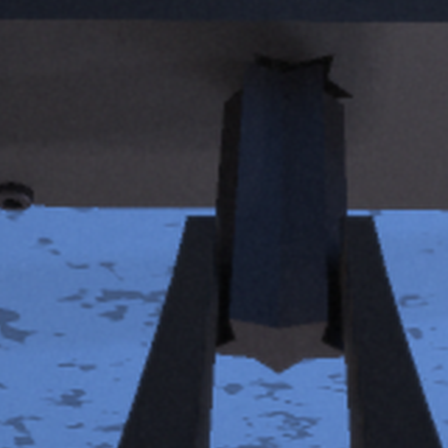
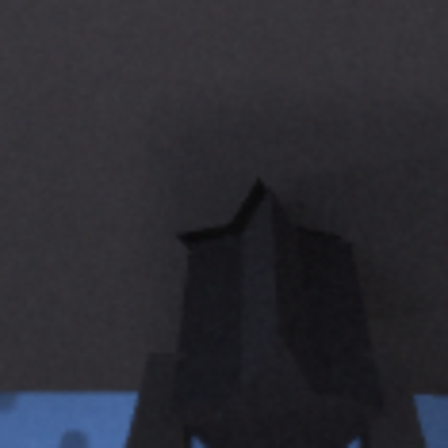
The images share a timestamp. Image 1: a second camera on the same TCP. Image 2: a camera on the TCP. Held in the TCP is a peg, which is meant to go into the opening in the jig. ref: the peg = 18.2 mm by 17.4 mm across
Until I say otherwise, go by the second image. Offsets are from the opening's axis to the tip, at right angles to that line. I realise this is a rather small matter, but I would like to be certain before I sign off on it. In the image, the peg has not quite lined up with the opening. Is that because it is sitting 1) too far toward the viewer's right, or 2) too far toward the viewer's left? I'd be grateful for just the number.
1
